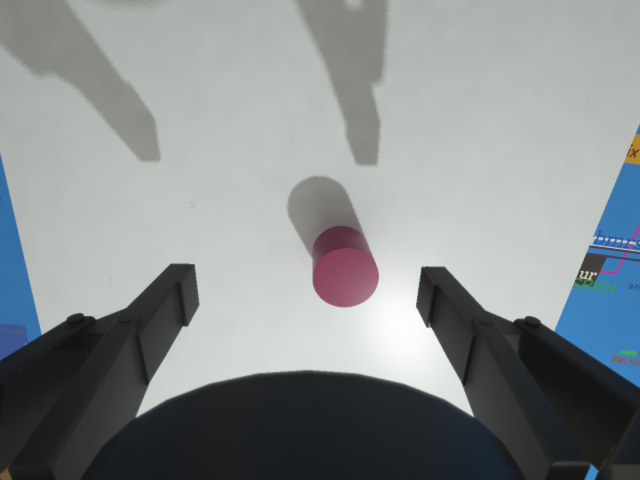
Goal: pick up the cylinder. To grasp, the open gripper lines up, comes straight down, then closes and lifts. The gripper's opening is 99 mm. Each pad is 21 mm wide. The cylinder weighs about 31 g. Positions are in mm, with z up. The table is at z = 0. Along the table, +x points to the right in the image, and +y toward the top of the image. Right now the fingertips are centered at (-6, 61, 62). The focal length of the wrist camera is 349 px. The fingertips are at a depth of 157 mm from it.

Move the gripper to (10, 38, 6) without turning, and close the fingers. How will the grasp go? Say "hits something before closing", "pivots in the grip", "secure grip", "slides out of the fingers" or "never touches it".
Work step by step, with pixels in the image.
Open fingertips: (256, 274) and (415, 275)
Their height above the table: 6 mm
Way in: clear.
The fingers overlap it by 28 mm from their tips.
Width at the pads: 34 mm
Once gripped, the pads press on it about 10° from head-on.
Weight: about 31 g
Center of mass: (343, 264), 11 mm horizontally from the middle of where it's gripped
The pads can hold that.
Answer: secure grip

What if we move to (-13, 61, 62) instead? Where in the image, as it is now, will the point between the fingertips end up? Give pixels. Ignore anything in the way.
(294, 286)

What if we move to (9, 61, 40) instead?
(338, 265)
